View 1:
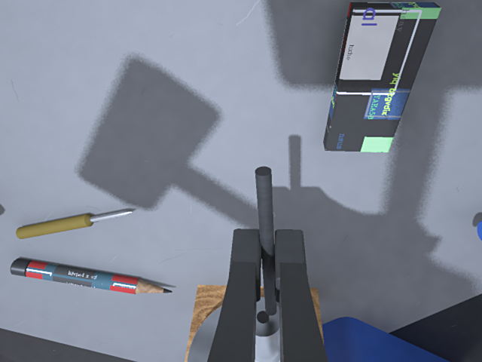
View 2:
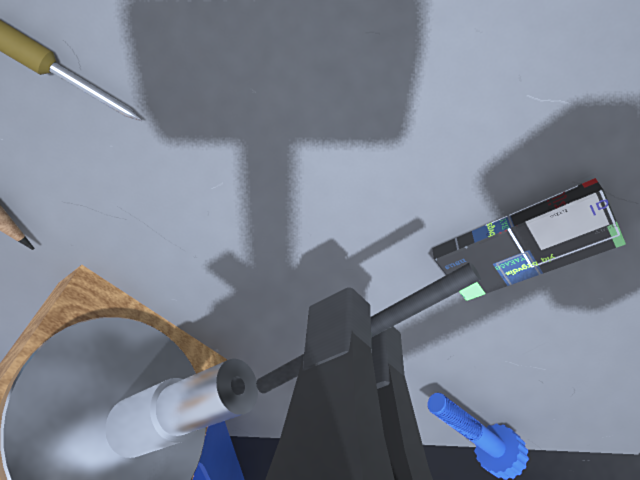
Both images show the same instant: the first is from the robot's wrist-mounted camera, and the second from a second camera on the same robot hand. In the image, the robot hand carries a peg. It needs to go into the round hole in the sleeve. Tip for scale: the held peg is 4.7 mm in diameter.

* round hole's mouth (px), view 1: (263, 317)
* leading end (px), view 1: (271, 310)
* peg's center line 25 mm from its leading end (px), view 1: (268, 271)
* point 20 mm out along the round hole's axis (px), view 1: (262, 293)
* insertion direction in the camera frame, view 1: [0.05, 0.73, 0.68]
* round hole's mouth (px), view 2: (238, 385)
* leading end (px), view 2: (262, 385)
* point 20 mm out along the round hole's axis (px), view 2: (287, 366)
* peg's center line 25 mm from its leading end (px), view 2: (326, 351)
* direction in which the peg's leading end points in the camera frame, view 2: [-0.75, 0.51, 0.42]
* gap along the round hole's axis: 7 mm
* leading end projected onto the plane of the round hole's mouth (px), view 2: (245, 391)
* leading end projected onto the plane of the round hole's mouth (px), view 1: (270, 318)
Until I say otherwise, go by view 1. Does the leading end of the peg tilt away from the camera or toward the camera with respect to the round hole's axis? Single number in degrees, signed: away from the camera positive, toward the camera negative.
-5.9
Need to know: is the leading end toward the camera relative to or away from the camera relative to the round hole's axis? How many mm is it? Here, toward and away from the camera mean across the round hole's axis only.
0 mm
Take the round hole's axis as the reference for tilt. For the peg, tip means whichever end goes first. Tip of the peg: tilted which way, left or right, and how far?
2.2° to the right
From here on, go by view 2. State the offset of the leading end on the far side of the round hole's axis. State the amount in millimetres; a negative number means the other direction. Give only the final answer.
2
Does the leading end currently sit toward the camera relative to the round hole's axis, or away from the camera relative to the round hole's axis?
away
